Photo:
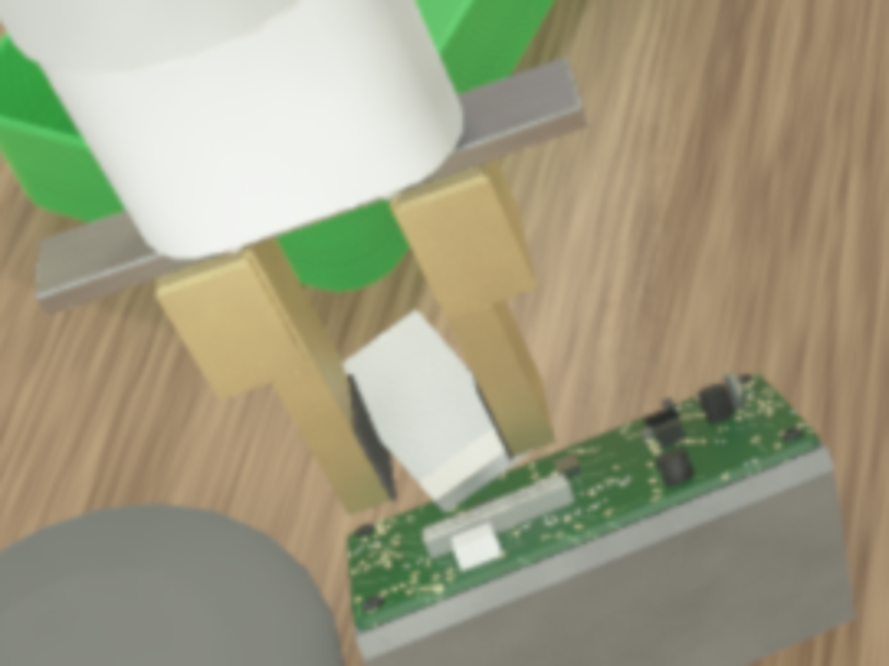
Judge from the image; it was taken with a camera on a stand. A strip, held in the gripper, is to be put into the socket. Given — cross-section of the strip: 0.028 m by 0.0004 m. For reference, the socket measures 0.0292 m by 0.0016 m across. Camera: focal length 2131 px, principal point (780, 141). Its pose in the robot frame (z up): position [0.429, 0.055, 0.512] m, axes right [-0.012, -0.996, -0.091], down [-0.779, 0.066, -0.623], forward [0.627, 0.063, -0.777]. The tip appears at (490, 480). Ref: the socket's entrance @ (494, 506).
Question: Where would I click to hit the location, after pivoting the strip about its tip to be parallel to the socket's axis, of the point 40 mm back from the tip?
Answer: (432, 326)

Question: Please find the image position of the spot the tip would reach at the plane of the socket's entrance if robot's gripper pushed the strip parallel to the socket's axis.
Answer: (498, 502)

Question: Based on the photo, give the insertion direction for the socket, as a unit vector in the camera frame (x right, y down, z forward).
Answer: [0.32, 0.93, 0.19]

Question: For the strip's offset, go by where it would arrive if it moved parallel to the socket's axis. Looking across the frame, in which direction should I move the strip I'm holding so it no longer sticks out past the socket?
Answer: To the left.

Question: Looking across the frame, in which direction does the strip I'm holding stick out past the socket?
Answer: To the right.

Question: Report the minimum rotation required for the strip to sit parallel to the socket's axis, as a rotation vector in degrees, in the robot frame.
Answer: [14, 6, -13]

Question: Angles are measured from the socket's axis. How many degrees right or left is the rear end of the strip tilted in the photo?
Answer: 20° left.

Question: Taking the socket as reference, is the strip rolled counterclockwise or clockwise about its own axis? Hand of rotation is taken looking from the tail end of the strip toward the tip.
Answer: Clockwise

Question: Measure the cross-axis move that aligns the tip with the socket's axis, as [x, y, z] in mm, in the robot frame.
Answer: [-1.6, 0.7, 1.1]

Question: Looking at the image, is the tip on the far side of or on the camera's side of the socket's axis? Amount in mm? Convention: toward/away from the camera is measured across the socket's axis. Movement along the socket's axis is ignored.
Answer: Unclear from this view: probably between 4.0 mm to the camera's side and 7.0 mm to the far side. A closer look or another angle would help.

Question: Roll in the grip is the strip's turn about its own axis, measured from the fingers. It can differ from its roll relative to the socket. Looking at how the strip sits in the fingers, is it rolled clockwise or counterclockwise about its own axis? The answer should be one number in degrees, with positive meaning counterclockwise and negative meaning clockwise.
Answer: -8

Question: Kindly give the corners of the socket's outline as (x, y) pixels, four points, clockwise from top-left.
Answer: (435, 528), (551, 482), (552, 483), (436, 530)

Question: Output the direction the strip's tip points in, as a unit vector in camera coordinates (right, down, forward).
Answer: [0.60, 0.76, 0.24]

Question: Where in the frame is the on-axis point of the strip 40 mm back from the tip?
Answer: (381, 356)
